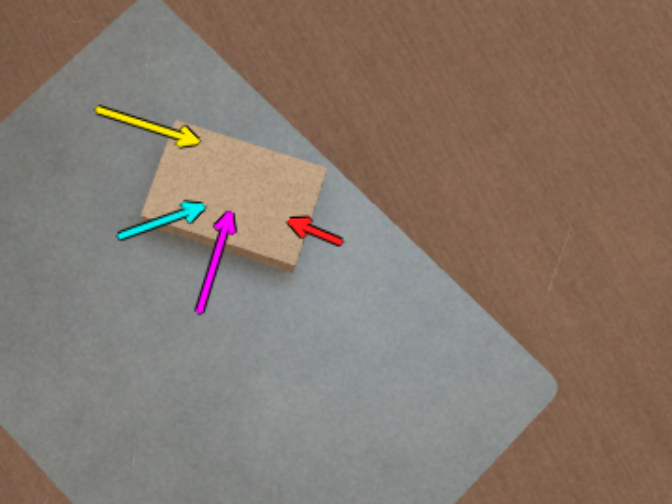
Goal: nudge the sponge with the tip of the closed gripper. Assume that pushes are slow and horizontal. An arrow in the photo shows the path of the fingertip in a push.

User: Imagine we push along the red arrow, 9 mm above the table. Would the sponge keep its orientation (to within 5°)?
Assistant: Yes.
